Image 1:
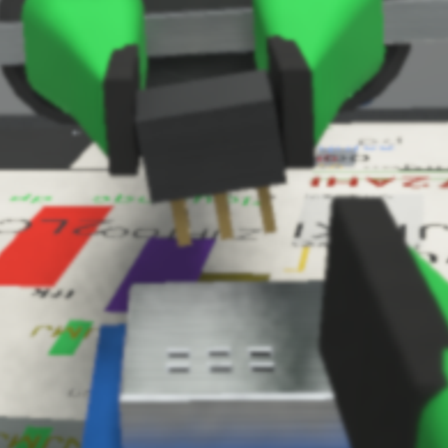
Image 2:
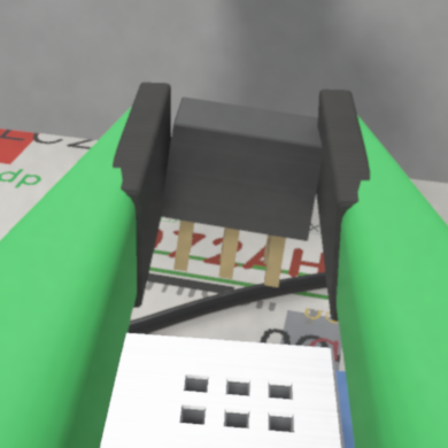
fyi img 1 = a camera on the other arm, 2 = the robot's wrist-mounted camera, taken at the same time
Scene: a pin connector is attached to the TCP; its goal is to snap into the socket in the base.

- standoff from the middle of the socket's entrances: 27.5 mm
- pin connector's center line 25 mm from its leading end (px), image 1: (203, 105)

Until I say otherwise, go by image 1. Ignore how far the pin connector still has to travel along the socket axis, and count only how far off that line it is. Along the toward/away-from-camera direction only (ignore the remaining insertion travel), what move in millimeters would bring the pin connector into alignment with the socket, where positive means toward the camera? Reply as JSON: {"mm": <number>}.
{"mm": -2.7}

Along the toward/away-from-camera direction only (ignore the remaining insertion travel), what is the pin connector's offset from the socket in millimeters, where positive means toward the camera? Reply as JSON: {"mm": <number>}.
{"mm": 2.7}
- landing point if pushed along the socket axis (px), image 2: (224, 390)
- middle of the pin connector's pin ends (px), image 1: (226, 227)

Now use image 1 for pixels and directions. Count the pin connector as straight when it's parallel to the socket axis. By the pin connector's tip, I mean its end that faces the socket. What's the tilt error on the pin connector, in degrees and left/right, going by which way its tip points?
7° right

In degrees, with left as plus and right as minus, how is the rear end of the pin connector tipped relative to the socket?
+7°
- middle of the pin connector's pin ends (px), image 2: (226, 264)
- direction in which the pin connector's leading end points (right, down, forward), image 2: [-0.13, 0.98, 0.17]
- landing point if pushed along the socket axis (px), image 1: (233, 365)
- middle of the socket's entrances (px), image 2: (237, 402)
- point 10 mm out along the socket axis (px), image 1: (216, 311)
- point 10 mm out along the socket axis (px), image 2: (238, 357)

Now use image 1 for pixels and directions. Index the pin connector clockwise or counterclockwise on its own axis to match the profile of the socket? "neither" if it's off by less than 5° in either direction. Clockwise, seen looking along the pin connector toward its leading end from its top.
neither
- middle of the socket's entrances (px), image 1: (219, 360)

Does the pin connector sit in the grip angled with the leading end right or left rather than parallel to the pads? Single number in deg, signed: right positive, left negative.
7

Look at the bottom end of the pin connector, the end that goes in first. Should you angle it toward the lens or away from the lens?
toward

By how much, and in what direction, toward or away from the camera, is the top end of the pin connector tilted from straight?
8° toward the camera

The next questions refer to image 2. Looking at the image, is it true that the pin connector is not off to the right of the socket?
Yes

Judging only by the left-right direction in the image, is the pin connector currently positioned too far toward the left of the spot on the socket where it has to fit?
Yes
